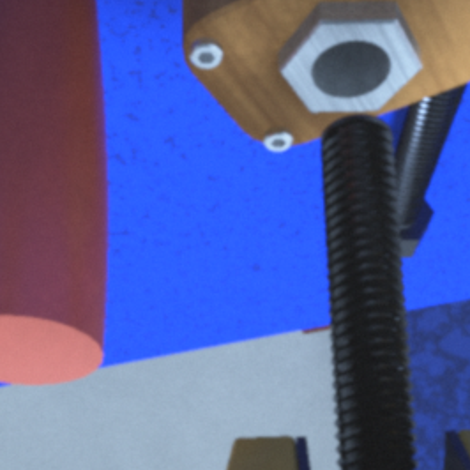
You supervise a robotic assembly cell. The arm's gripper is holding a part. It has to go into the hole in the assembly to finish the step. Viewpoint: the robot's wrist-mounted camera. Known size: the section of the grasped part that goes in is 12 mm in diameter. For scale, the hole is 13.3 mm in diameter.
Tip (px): (355, 136)
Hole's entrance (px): (350, 70)
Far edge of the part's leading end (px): (357, 157)
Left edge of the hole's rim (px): (311, 75)
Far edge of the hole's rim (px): (352, 97)
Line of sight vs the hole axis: 49°

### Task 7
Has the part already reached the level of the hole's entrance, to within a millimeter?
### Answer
No
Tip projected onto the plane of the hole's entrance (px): (350, 65)

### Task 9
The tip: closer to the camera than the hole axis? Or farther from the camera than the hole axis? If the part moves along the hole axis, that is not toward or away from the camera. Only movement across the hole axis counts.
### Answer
Closer

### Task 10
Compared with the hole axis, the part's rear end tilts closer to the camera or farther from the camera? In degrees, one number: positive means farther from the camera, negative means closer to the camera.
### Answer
+1
